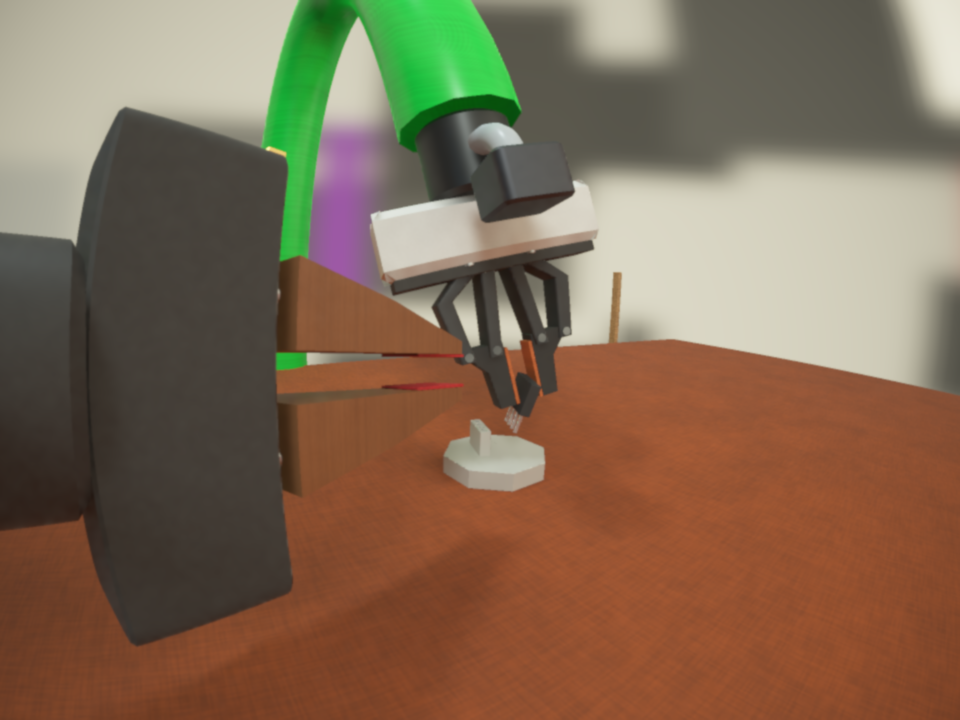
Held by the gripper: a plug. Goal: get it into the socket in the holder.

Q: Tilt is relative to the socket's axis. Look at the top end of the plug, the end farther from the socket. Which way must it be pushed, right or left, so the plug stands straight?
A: Left

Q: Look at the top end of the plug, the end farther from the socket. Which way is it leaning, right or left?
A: Right

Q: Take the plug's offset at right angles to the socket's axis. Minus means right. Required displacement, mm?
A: 16.8 mm

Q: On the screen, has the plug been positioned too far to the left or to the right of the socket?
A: It has been positioned too far to the right.

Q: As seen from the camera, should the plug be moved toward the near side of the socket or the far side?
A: far
